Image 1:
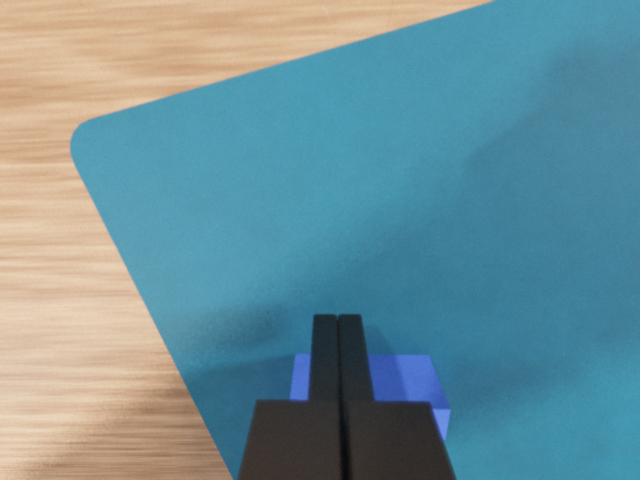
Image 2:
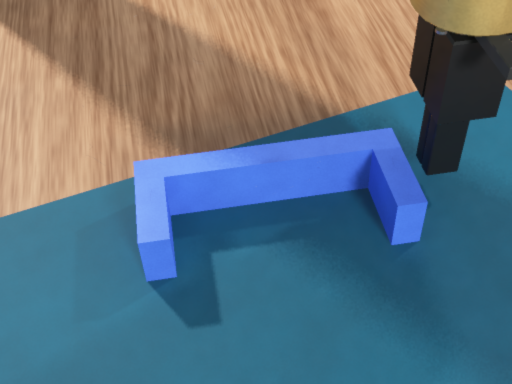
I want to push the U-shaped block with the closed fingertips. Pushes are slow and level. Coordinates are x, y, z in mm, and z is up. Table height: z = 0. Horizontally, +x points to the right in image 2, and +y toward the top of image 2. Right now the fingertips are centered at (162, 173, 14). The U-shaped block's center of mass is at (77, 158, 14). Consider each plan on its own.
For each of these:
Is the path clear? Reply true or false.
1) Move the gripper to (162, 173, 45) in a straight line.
true
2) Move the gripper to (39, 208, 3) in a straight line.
false
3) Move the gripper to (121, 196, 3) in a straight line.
false
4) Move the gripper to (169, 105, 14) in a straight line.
true
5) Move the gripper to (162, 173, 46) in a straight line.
true
